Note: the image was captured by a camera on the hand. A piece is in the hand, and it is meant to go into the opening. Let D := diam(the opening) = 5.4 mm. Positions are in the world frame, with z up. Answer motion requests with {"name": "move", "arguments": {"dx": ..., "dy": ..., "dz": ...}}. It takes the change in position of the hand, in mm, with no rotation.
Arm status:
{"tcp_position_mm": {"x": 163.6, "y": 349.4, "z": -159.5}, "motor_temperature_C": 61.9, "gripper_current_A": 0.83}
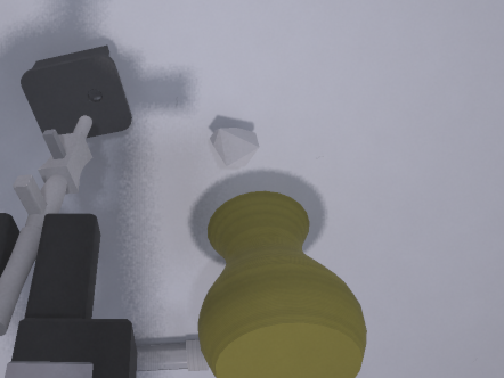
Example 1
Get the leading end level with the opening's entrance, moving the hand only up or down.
{"name": "move", "arguments": {"dx": 0.0, "dy": 0.0, "dz": -16.6}}
